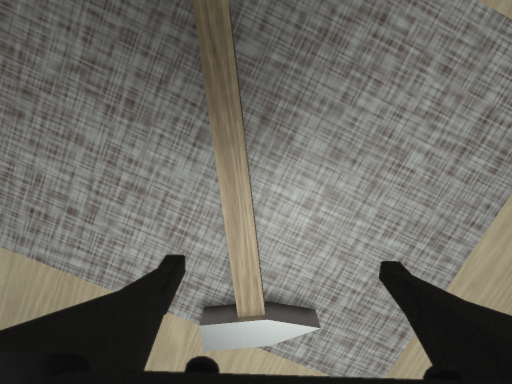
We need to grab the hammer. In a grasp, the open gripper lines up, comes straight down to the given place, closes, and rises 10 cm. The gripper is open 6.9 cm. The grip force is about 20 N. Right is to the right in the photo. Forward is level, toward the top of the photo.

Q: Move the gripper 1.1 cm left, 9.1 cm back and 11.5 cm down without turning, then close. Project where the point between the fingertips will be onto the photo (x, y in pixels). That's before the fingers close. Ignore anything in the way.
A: (255, 300)

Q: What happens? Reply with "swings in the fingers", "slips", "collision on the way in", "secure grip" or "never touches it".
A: secure grip

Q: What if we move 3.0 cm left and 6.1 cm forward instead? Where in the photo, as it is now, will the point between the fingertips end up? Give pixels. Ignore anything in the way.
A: (187, 87)

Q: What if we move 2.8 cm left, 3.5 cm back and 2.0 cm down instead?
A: (214, 315)

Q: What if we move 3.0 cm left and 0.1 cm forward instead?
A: (199, 264)

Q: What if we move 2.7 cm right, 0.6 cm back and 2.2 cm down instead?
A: (341, 254)

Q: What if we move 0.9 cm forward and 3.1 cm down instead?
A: (277, 214)

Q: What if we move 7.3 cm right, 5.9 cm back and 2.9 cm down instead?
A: (422, 346)

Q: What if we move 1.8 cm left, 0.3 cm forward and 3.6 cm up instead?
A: (217, 327)
